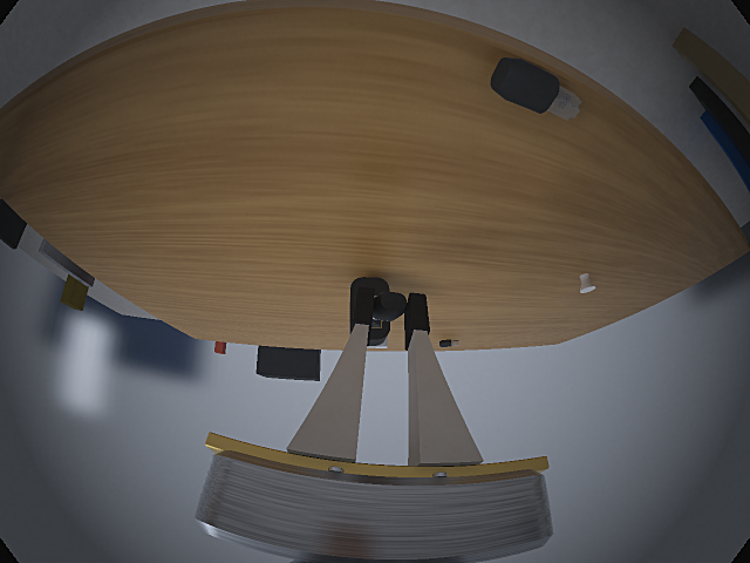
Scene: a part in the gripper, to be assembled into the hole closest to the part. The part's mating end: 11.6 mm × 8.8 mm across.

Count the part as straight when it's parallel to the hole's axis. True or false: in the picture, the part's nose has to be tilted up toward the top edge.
False
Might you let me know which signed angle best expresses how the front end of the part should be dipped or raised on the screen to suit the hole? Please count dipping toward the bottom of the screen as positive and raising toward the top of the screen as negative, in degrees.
+5°
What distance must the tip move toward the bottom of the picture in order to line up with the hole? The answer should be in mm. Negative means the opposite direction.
-4.7
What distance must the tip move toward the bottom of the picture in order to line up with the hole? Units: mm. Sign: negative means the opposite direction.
-4.7
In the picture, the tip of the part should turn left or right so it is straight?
right
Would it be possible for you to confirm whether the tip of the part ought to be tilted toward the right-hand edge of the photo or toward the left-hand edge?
It ought to be tilted toward the right-hand edge.
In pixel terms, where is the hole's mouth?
(373, 323)
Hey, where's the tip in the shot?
(379, 315)
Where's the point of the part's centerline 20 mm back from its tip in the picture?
(386, 308)
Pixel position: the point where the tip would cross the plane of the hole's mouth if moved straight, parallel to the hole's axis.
(374, 329)
